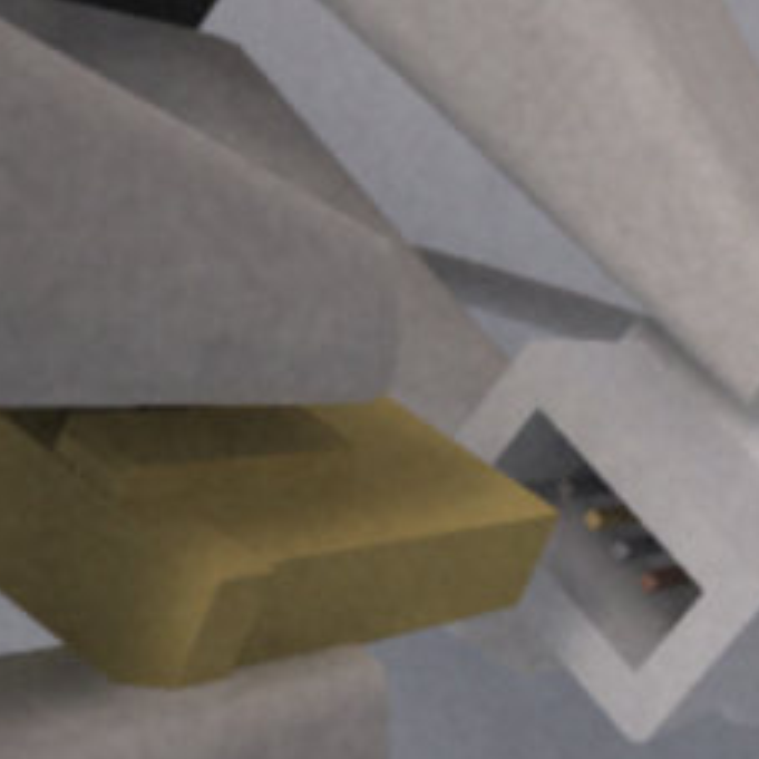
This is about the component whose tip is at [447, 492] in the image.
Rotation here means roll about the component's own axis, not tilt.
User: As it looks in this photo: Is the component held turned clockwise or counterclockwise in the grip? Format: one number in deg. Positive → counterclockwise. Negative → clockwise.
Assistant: -28
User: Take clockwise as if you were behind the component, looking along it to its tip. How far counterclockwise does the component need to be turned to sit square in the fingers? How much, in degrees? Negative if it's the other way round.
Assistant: 28
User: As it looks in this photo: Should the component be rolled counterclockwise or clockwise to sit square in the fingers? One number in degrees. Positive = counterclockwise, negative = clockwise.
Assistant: 28
